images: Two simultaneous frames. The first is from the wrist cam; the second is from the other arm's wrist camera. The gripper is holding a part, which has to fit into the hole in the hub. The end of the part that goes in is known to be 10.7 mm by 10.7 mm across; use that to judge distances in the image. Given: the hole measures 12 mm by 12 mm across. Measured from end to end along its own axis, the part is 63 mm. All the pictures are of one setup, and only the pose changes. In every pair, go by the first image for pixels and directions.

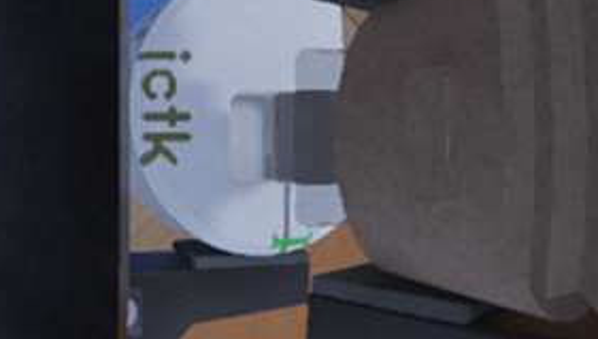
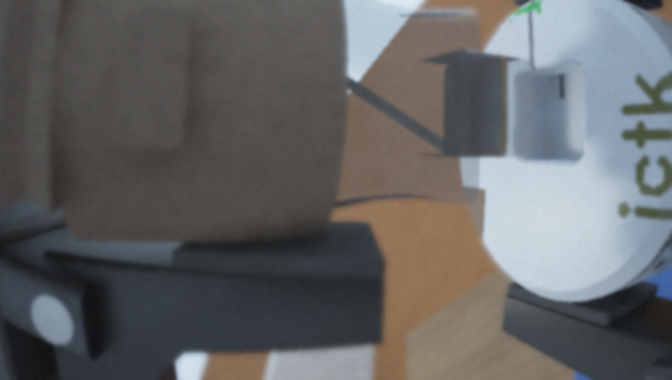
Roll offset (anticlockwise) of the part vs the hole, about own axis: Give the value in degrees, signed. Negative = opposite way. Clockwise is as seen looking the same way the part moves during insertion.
0

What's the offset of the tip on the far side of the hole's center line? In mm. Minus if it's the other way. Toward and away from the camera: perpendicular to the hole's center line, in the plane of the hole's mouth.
0.0
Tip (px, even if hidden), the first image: (297, 137)
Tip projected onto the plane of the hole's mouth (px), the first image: (270, 137)

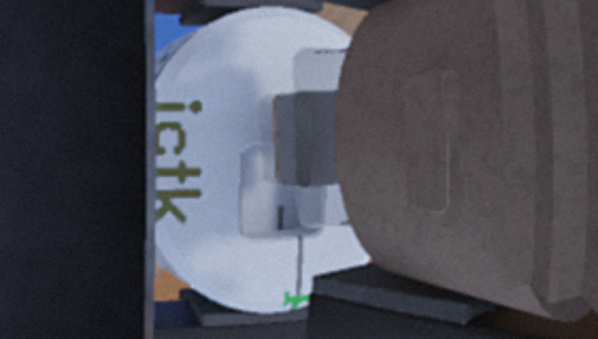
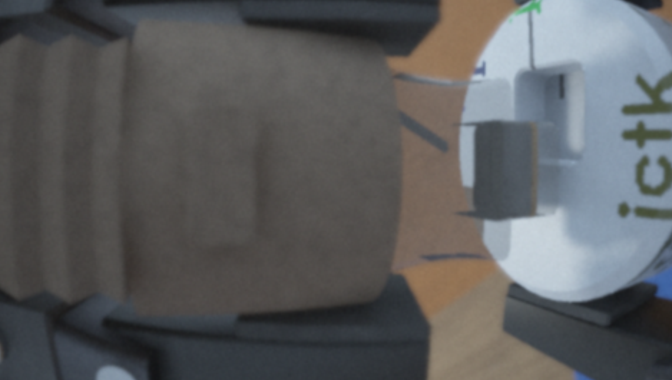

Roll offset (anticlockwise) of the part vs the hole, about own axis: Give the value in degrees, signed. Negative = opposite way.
2
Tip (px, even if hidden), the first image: (297, 137)
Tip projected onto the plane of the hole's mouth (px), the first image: (288, 137)

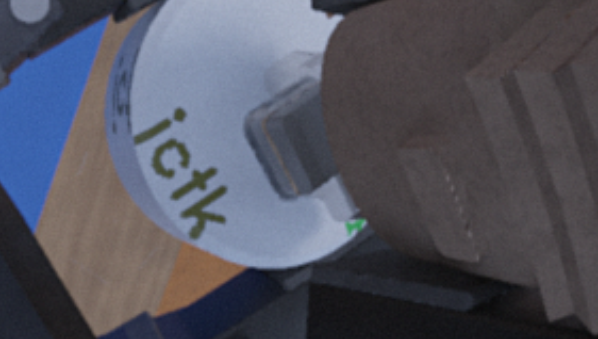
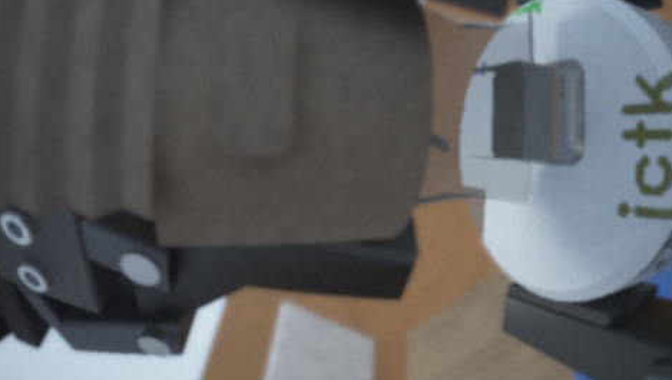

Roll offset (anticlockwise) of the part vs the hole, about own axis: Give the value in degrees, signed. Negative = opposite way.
0

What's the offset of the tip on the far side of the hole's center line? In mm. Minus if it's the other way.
-0.3
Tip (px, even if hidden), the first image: (297, 137)
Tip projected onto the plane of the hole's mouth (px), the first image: (296, 137)

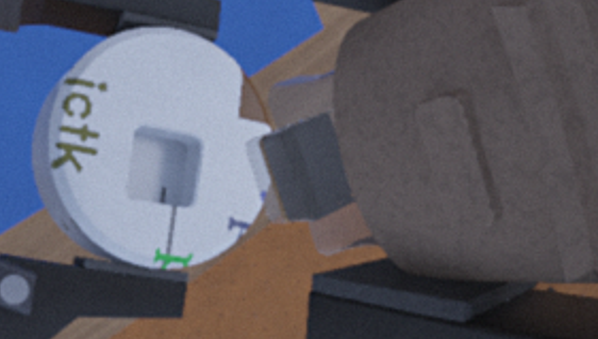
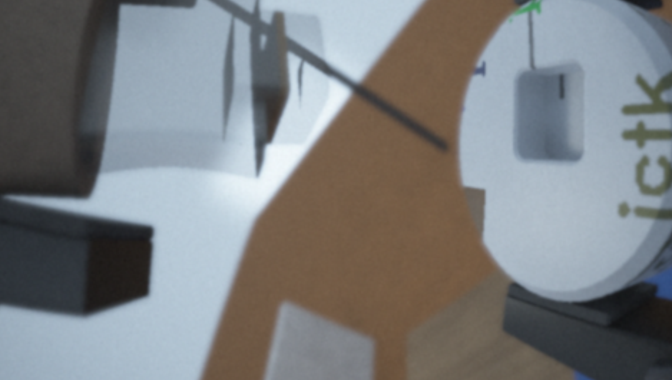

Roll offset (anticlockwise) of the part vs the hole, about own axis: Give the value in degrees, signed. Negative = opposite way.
29

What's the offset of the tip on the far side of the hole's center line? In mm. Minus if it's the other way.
4.5
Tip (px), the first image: (288, 170)
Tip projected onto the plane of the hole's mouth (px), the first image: (194, 186)

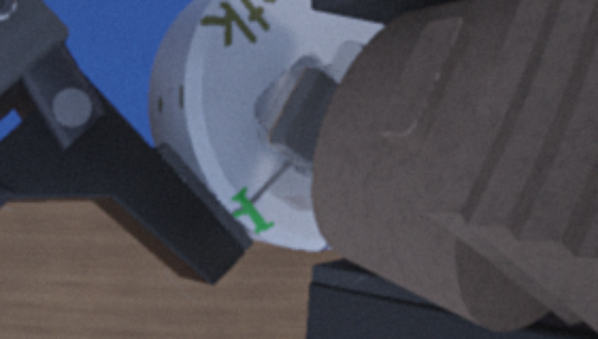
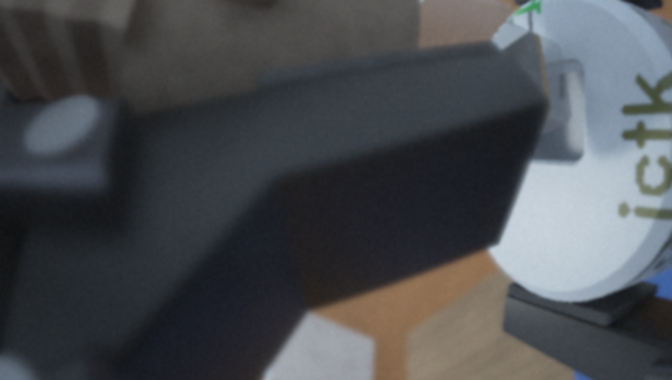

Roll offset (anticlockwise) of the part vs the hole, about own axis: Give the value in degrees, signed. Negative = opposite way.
18

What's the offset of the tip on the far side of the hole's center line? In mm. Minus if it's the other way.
-1.6
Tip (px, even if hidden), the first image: (306, 122)
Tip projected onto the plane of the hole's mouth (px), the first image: (299, 123)
